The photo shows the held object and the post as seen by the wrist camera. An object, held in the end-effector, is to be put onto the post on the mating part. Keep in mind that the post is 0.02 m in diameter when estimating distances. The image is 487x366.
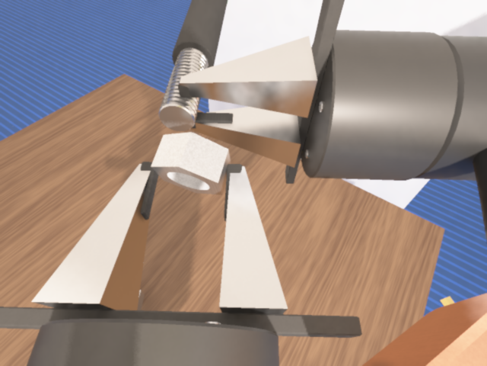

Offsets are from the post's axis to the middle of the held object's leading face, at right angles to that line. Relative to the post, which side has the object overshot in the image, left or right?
Right
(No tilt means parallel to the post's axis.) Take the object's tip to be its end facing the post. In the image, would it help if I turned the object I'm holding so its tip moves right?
No
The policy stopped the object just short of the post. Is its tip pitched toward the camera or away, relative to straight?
Its tip is pitched toward the camera.
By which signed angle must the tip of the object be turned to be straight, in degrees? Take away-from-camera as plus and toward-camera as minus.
+18°
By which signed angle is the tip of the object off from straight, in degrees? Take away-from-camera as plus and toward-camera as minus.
-18°
